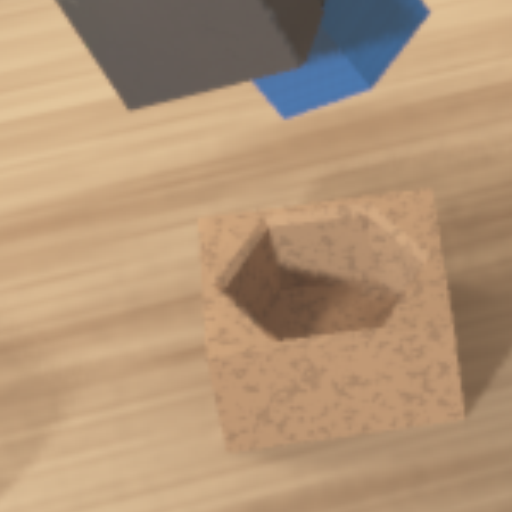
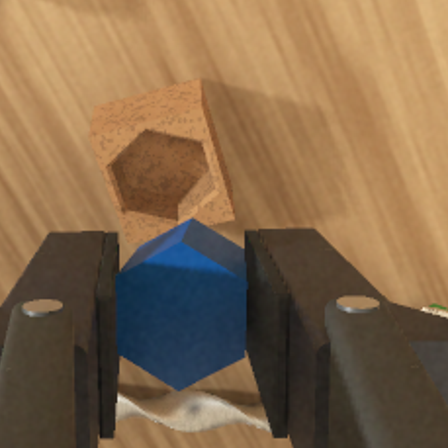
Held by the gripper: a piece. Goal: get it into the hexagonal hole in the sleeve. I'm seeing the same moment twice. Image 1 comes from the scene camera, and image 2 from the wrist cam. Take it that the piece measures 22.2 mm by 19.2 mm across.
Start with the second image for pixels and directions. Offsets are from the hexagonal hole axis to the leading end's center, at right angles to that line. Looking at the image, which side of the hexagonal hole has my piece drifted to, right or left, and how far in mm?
Right, 5.4 mm

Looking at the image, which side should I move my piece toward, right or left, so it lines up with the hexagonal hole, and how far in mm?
Left, 5.4 mm

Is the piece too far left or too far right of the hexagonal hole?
right

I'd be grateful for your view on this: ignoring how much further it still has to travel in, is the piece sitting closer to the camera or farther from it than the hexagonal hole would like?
farther

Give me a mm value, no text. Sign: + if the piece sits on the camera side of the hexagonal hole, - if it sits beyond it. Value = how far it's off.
-4.7

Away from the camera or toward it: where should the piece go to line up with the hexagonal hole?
Toward it

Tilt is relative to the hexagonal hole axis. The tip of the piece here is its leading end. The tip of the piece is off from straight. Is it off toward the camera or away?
away

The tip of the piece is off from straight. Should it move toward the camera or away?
toward

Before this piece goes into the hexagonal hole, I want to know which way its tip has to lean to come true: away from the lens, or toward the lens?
Toward the lens

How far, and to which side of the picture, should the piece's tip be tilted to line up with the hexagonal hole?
4° to the left

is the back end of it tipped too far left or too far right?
left

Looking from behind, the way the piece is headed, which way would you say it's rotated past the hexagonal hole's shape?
Clockwise.
